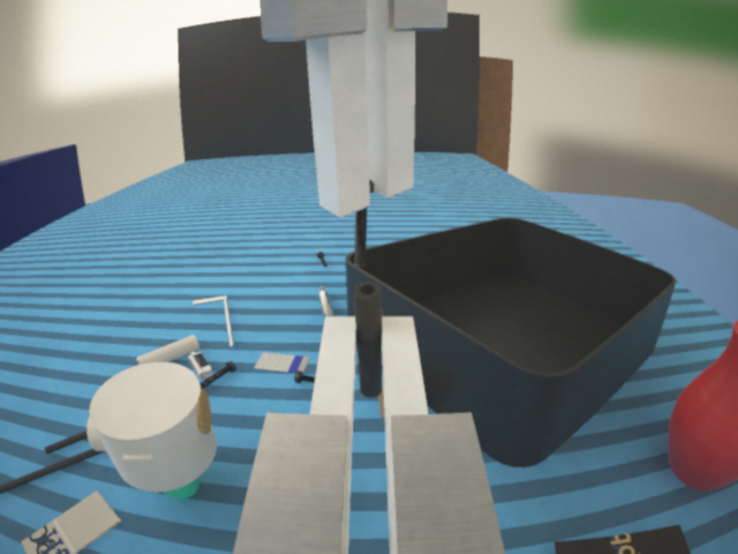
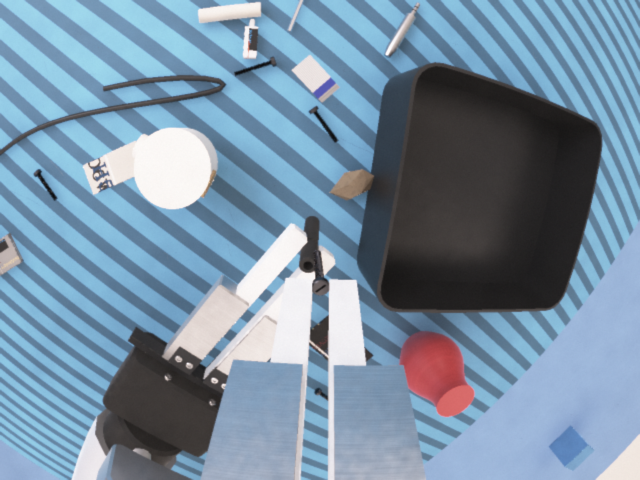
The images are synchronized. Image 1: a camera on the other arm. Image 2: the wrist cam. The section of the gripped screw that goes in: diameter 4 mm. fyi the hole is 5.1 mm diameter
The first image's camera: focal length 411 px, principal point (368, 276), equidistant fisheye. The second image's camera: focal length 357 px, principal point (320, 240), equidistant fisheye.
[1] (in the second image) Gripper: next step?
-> Tilt the gripped screw's rear end 4° left, pivoting on its leading end. Move the gripped screw 4.0 mm left and 9.3 mm away from the camera. Then push it straight in.
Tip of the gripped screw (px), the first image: (360, 264)
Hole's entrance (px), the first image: (367, 289)
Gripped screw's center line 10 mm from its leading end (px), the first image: (360, 238)
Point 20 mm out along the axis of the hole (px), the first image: (365, 237)
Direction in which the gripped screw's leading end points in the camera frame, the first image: [-0.03, 0.83, 0.56]
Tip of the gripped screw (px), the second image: (317, 253)
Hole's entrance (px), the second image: (308, 265)
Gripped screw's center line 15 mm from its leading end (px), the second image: (318, 269)
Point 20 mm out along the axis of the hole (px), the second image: (305, 288)
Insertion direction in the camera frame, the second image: [0.02, -0.45, 0.89]
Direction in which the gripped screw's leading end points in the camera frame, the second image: [-0.06, -0.45, 0.89]
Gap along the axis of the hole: 3.2 mm
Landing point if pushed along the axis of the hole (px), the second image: (317, 250)
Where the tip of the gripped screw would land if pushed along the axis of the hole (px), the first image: (360, 271)
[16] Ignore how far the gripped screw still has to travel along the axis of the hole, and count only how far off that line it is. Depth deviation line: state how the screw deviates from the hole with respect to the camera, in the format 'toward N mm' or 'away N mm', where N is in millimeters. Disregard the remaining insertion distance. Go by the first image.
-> away 9.9 mm
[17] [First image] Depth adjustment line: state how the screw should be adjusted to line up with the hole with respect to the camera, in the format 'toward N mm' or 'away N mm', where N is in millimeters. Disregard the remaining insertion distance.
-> toward 9.9 mm
